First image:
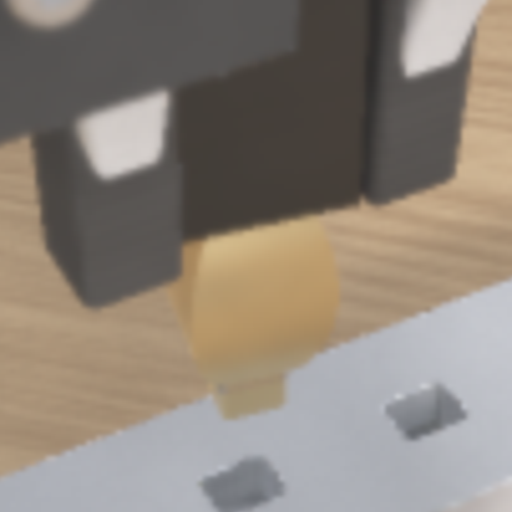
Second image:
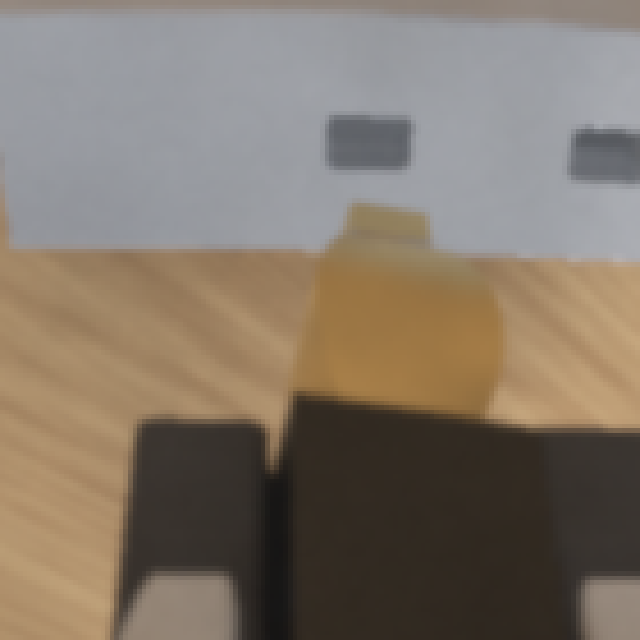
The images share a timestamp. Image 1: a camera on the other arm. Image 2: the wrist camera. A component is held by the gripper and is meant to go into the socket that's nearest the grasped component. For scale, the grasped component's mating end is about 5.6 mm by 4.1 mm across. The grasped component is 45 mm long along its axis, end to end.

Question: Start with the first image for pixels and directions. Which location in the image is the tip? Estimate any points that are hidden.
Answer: x=247, y=397
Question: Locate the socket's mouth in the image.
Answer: x=242, y=485
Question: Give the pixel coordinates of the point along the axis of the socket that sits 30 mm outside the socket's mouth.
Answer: x=239, y=214
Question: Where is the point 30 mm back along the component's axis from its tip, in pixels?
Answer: x=246, y=83
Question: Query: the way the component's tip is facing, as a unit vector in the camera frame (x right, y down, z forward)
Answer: [0.00, 0.60, 0.80]
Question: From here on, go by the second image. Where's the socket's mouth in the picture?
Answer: x=369, y=144
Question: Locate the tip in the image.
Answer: x=383, y=229
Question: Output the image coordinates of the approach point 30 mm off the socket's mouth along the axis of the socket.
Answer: x=386, y=434
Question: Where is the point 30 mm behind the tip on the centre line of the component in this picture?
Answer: x=407, y=585
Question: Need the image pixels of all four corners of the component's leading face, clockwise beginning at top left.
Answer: x=350, y=198, x=430, y=212, x=415, y=258, x=337, y=245
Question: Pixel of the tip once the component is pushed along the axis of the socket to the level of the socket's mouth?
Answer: x=377, y=143
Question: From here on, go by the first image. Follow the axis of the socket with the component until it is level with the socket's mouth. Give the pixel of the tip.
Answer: x=248, y=482
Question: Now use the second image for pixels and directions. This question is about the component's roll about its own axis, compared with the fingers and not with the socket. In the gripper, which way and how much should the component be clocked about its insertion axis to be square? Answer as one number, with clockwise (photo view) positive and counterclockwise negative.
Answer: -10°
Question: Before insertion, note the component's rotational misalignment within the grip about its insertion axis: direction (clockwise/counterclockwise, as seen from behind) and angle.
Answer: Clockwise, 10°
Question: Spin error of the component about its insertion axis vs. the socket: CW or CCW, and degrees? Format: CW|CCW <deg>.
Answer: CW 10
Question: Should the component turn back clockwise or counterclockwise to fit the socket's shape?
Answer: counterclockwise
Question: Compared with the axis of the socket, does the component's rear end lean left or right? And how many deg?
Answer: 0 deg
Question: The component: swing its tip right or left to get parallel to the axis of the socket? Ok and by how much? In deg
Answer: 0 deg
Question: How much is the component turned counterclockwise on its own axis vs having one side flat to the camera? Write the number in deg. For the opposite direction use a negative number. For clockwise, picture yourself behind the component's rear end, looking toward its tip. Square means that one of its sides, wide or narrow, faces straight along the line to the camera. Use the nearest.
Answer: -17
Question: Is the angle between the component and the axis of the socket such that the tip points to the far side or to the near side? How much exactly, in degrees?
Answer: 0 deg
